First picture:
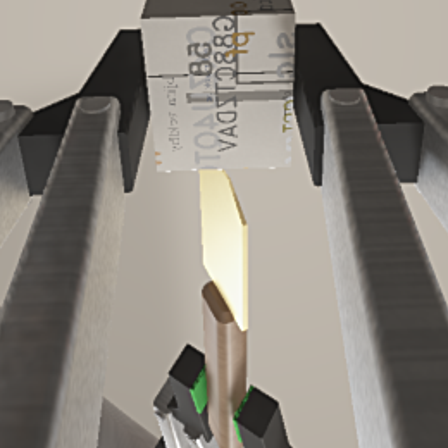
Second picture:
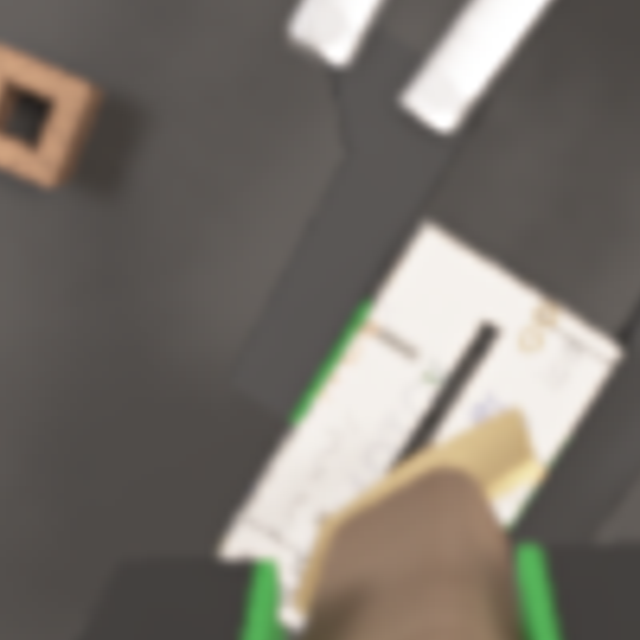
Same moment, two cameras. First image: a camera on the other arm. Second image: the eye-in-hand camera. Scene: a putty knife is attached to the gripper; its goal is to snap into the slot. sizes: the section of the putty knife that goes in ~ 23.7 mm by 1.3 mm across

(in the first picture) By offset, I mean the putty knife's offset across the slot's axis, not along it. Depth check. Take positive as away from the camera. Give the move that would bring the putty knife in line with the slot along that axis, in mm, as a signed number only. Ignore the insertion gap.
-2.5

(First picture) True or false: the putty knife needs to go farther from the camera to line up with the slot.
False
